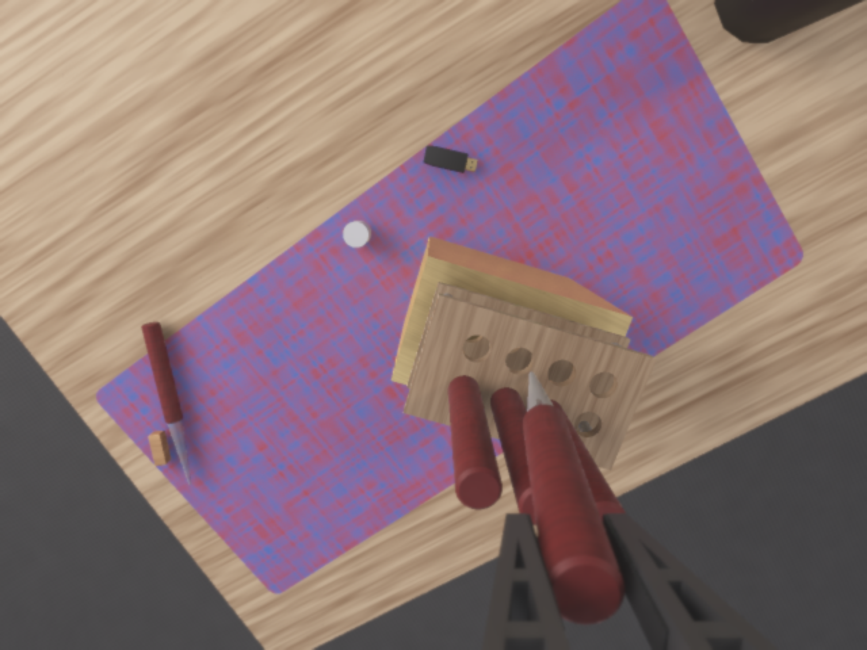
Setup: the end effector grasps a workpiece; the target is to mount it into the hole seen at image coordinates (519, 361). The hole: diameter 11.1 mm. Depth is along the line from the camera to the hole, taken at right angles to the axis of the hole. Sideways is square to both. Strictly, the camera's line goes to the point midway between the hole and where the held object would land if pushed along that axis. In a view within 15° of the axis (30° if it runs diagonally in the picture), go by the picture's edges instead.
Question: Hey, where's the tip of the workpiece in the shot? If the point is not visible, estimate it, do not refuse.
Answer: [531, 374]

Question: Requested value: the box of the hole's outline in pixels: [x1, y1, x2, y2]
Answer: [505, 347, 533, 374]

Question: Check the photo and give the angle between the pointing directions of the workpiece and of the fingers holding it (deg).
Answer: 7

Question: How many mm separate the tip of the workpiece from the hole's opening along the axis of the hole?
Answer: 1.6 mm

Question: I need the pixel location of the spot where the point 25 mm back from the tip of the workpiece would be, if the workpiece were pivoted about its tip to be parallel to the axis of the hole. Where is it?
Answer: [544, 397]

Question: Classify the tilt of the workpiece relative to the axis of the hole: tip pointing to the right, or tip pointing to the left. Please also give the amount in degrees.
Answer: 4 deg right

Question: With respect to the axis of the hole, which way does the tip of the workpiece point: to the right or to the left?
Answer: Right

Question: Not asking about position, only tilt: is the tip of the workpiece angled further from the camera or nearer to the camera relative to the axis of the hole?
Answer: Further

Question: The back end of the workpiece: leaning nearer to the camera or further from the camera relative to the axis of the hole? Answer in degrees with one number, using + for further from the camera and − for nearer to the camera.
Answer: -5

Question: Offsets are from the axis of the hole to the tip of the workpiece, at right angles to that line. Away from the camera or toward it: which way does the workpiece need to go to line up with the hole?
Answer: toward

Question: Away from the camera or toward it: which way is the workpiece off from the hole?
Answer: away
